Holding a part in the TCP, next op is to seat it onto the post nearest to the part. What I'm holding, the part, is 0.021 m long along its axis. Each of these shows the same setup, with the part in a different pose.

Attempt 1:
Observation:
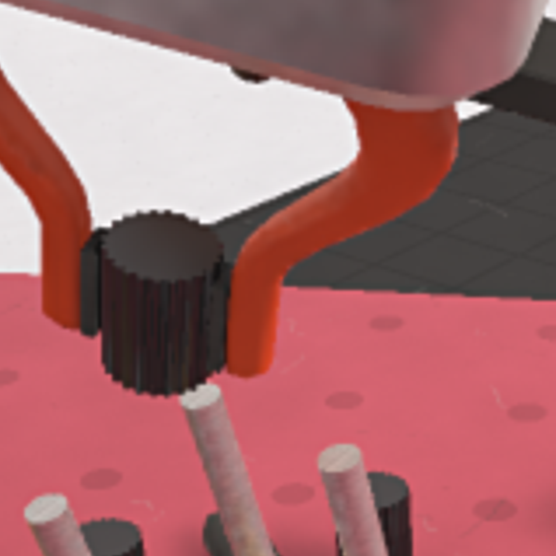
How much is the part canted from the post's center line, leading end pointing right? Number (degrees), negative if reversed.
-16.7
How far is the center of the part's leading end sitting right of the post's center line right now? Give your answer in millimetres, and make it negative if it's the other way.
-4.3
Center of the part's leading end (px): [158, 360]
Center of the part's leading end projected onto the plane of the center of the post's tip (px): [173, 403]

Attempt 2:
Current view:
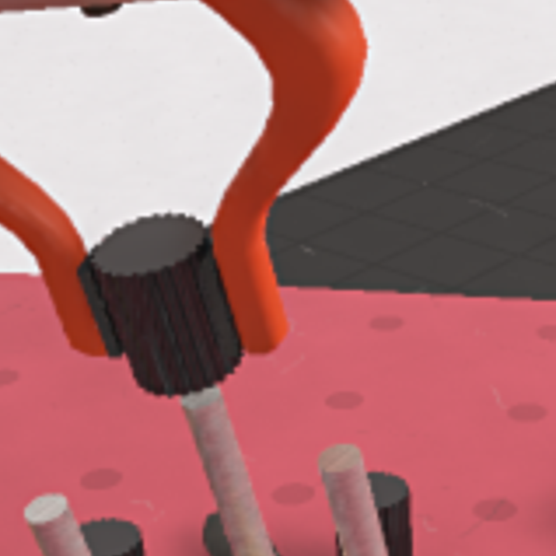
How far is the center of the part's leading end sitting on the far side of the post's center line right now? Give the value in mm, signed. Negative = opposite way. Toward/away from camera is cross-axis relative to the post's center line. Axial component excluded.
0.0
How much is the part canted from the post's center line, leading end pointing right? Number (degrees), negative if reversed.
0.0
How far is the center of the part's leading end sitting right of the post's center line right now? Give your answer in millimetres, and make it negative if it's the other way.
0.0
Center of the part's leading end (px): [189, 364]
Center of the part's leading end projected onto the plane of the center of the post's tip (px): [200, 395]

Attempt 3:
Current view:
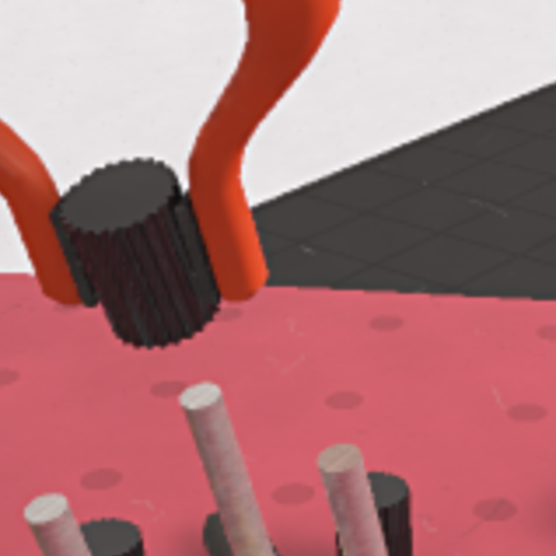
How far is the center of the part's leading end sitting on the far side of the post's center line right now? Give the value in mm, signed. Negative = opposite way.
1.3
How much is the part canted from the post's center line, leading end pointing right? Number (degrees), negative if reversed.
3.2
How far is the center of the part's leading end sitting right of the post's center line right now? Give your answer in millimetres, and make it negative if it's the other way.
-0.6
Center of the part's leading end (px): [166, 311]
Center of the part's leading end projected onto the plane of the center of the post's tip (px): [194, 392]

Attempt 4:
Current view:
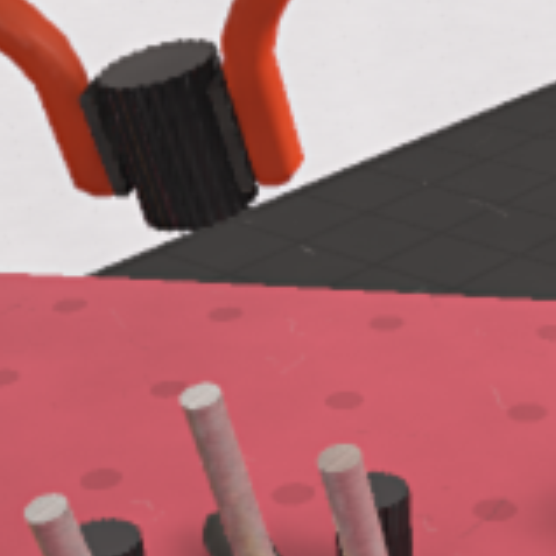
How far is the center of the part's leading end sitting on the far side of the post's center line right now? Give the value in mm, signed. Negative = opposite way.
3.4
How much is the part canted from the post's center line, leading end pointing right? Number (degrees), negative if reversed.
0.8
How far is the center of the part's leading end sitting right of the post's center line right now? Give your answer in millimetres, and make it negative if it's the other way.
9.2
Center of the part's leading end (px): [202, 205]
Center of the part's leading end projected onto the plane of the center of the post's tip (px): [251, 367]

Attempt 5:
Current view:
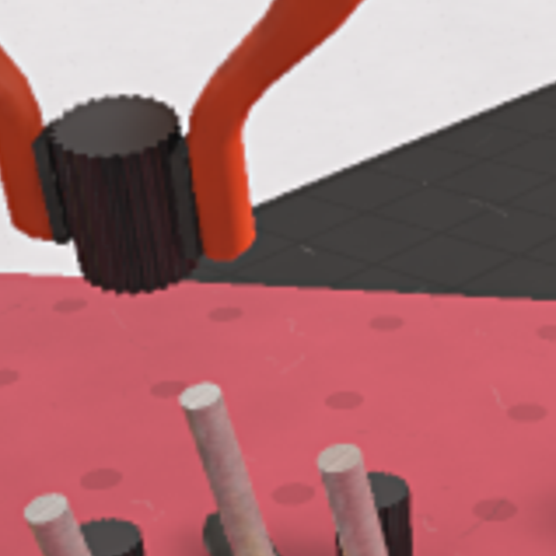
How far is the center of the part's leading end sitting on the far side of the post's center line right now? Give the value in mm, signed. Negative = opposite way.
-3.0
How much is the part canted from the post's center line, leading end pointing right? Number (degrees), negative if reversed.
-7.6
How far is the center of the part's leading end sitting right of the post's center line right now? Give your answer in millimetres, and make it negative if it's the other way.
-2.0
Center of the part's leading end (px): [140, 261]
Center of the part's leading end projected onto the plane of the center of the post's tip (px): [191, 409]
